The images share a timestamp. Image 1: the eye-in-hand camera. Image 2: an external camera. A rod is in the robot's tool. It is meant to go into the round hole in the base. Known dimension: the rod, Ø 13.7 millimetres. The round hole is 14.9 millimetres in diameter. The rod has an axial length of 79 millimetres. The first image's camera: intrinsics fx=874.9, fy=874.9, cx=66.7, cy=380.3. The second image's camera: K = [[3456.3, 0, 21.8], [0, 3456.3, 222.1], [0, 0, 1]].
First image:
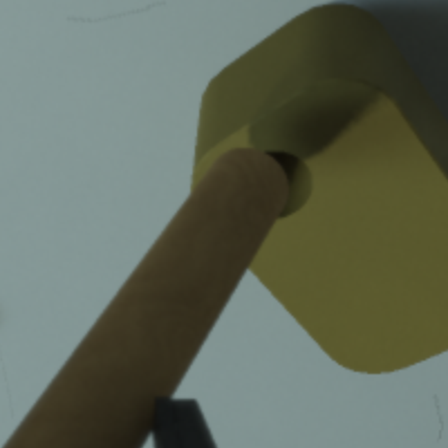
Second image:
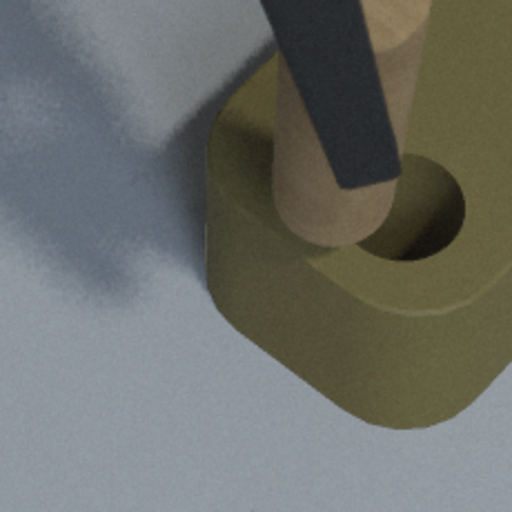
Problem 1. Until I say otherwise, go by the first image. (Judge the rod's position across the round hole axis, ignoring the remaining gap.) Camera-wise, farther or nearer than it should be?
Nearer
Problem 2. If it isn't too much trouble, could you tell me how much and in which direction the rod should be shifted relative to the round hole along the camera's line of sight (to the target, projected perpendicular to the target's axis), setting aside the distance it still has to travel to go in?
9.8 mm away from the camera
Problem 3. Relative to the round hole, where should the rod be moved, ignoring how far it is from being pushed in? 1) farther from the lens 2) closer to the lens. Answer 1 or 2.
1
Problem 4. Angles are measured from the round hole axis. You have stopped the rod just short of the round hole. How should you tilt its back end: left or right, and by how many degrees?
Right, 17°
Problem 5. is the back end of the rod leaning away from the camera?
no
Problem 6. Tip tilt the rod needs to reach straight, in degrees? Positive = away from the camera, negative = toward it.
-5°
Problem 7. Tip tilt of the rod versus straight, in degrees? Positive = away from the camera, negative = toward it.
+5°
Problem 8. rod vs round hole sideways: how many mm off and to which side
3.7 mm, left
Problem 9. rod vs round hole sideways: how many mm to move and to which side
3.7 mm, right
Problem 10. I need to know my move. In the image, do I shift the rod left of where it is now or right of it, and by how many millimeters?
Right of it, 3.7 mm
